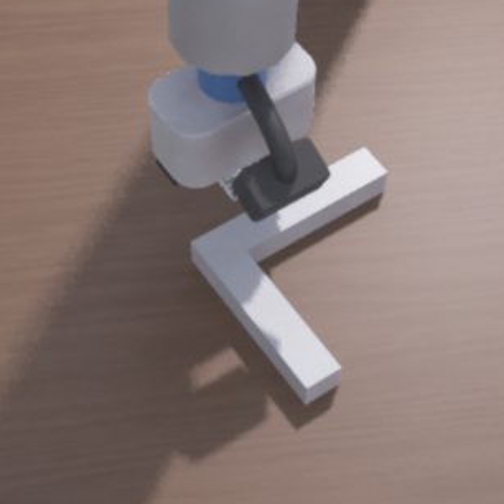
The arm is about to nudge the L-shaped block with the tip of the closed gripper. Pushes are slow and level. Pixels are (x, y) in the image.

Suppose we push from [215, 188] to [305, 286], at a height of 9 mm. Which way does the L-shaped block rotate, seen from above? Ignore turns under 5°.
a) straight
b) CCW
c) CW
a
